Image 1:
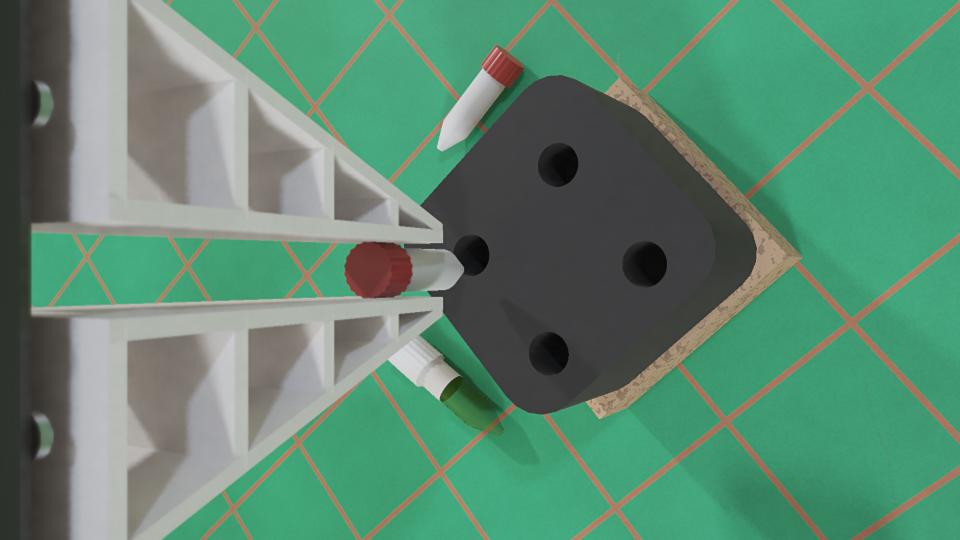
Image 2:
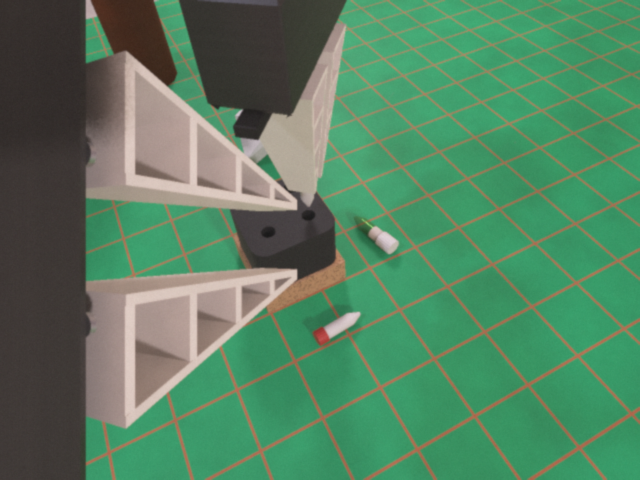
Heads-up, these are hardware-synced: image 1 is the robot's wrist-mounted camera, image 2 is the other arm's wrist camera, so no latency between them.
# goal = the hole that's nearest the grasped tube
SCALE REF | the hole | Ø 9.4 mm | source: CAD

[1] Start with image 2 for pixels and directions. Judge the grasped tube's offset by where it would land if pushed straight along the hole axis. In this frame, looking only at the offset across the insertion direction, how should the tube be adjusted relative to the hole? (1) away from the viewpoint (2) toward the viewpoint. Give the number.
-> 2

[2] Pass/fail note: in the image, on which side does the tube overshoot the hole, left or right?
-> Right
